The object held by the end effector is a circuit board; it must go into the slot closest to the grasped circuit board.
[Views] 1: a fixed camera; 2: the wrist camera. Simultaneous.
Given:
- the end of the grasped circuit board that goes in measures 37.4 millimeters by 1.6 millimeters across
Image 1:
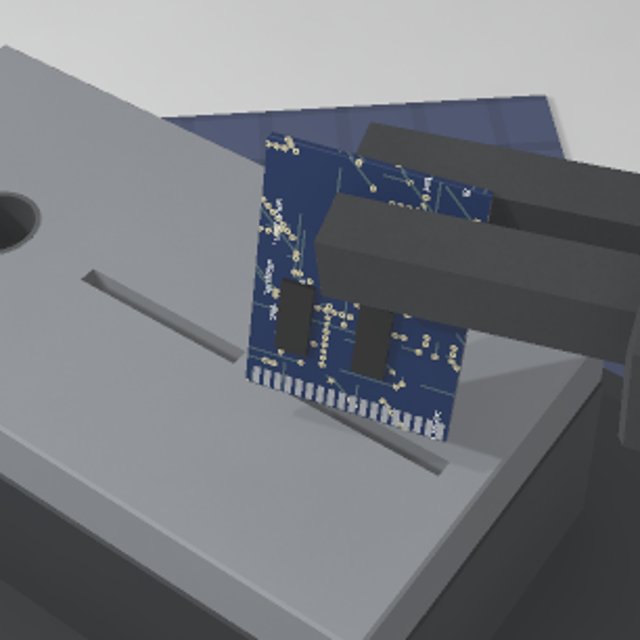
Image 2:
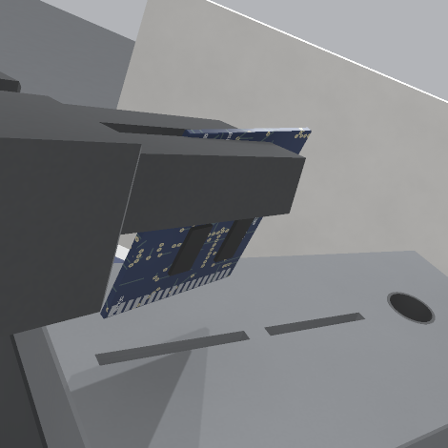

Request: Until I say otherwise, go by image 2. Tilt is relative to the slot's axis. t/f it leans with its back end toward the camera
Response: true
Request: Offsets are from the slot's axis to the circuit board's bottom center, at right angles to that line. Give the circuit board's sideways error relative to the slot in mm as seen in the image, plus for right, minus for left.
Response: -6 mm
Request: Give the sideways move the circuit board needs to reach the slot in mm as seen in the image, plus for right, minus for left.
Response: +6 mm
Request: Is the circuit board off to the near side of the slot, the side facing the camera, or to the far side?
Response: far
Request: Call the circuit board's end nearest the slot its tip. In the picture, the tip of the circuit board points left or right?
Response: left
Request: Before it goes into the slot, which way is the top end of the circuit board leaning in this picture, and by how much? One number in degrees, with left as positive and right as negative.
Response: -7°
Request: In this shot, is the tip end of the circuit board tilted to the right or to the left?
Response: It's tilted to the left.
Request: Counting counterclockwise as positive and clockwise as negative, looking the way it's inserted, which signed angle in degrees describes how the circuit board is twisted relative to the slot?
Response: 16°
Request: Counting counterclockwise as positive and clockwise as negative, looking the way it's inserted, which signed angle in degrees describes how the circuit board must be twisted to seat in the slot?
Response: -16°
